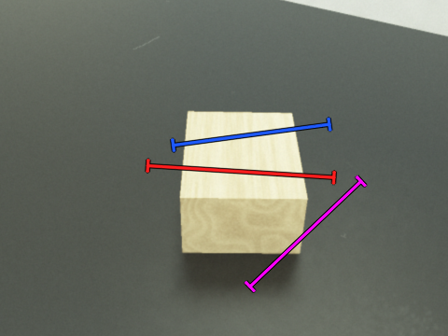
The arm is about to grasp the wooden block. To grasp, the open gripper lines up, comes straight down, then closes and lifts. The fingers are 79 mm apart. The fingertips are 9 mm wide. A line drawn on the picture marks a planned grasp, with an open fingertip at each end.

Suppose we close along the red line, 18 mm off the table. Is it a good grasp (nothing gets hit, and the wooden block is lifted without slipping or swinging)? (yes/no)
yes
